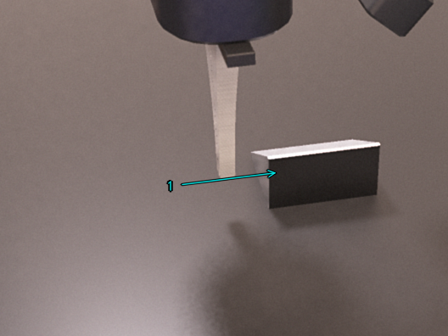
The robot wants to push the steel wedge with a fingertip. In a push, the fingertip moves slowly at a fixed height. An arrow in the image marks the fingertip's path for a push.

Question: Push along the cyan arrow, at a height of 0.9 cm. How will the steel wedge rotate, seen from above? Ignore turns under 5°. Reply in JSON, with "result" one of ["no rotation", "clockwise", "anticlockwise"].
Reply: {"result": "no rotation"}
